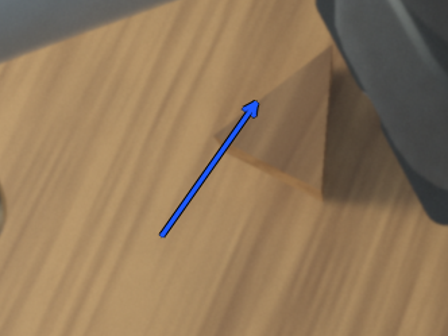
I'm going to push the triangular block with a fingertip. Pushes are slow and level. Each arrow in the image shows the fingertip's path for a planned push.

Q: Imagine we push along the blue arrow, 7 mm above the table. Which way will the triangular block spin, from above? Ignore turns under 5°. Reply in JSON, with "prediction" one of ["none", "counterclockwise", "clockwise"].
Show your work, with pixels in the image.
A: The push goes from [162, 234] to [255, 103].
In the image, it goes mostly up.
The center of mass is at [291, 131].
The push's line passes left of the center of mass.
Pushing up, left of the center of mass, turns it clockwise.
Answer: {"prediction": "clockwise"}
